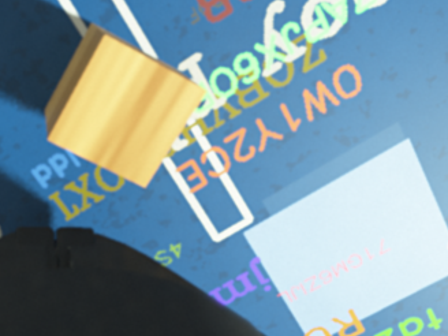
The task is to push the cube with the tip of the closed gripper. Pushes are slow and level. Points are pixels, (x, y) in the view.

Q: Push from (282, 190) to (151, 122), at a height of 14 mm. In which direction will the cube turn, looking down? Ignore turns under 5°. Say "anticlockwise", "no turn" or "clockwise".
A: no turn
